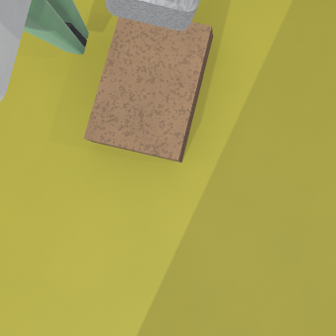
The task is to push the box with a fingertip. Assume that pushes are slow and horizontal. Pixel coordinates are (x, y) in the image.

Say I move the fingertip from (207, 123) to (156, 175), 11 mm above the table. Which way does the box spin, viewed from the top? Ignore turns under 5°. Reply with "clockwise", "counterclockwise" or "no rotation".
clockwise
